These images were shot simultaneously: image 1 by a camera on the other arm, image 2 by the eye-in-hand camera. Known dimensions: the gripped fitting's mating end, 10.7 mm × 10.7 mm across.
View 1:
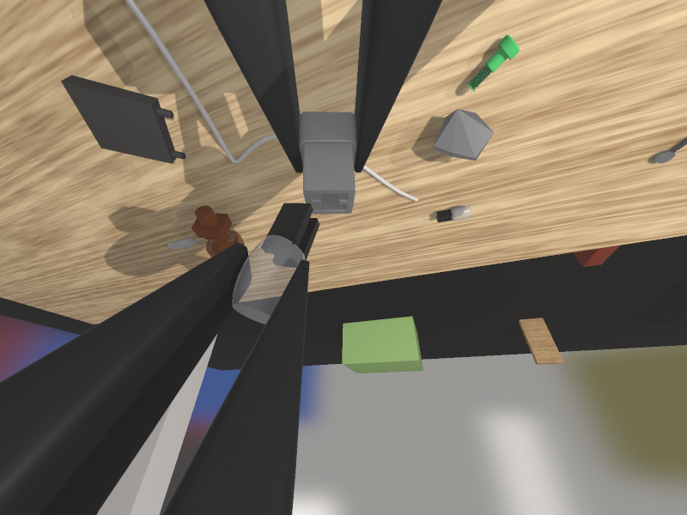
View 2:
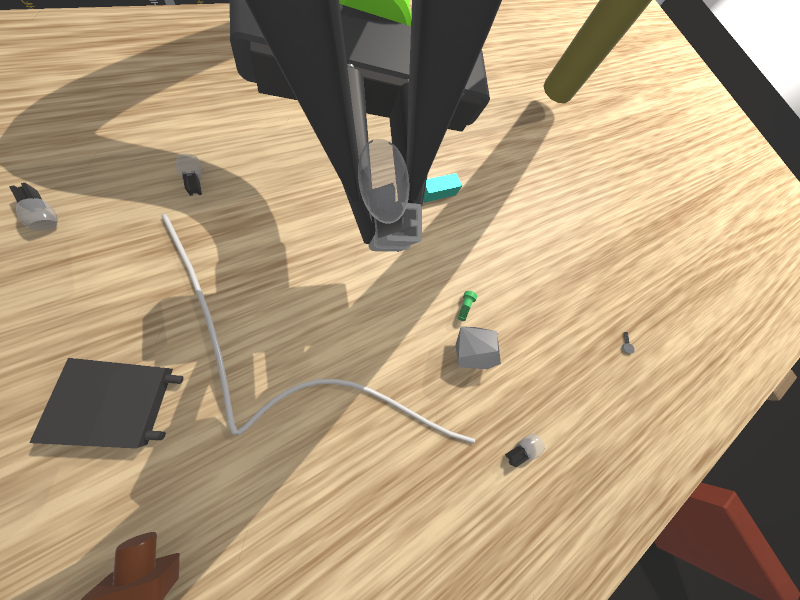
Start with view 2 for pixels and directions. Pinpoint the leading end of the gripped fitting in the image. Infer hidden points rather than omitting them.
[385, 224]

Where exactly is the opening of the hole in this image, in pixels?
[404, 222]

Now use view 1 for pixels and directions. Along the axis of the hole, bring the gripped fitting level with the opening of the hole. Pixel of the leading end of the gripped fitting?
[302, 206]

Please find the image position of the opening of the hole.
[329, 203]

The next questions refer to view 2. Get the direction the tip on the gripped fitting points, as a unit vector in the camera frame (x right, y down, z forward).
[-0.03, 0.18, 0.98]

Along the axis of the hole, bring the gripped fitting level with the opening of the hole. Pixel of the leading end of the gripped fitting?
[383, 225]

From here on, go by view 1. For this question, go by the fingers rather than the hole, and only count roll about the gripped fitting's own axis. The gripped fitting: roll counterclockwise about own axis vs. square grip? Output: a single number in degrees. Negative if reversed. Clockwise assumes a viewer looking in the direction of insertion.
18

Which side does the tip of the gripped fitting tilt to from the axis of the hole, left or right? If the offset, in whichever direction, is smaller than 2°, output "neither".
Right

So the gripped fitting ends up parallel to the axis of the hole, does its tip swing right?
No

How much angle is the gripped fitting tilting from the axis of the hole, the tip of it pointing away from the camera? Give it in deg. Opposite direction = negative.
15

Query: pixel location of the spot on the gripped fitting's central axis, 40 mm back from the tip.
[256, 315]

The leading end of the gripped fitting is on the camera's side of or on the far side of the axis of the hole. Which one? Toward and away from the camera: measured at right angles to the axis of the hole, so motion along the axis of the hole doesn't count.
Far side

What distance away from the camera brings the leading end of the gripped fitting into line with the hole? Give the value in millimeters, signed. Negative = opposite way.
-2.8

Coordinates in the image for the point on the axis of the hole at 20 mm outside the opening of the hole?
[331, 255]

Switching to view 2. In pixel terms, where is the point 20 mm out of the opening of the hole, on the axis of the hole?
[422, 211]

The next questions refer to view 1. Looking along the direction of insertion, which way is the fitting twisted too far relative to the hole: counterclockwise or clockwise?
counterclockwise

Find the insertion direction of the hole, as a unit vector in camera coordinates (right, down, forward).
[-0.04, -0.97, 0.25]

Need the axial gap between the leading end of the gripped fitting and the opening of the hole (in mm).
2.8 mm

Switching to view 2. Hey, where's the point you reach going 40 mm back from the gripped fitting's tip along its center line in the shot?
[382, 162]

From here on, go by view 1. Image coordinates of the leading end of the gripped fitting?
[302, 213]
